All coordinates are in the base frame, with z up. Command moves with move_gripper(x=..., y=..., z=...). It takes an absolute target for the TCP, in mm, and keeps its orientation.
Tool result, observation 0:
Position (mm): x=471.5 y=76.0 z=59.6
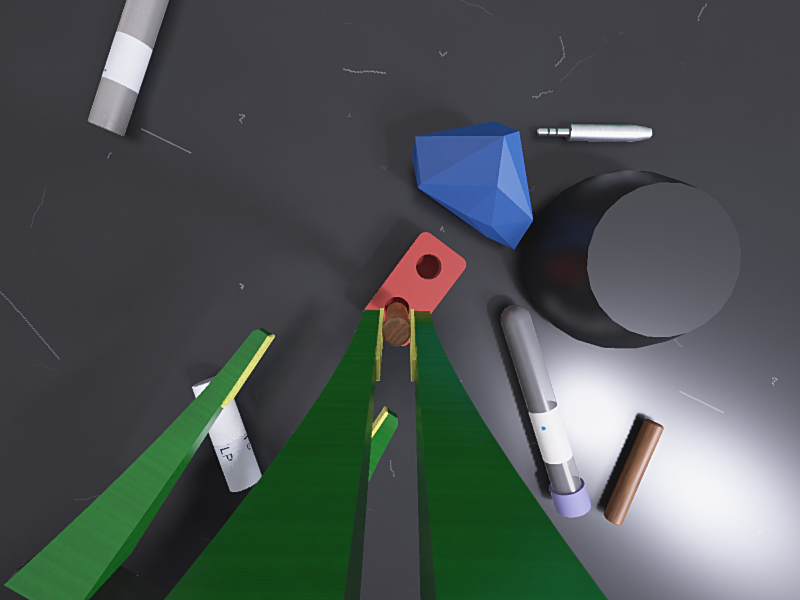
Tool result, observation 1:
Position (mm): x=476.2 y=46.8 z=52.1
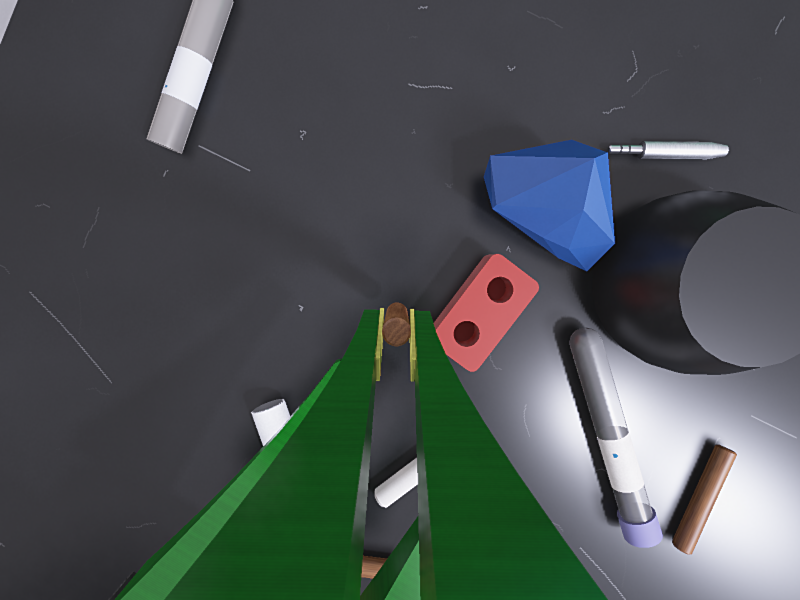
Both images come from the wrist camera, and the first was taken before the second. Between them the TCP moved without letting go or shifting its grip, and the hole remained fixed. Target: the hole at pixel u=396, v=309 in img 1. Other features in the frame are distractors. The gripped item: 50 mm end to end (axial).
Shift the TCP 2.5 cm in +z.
move_gripper(x=476.2, y=46.8, z=77.1)
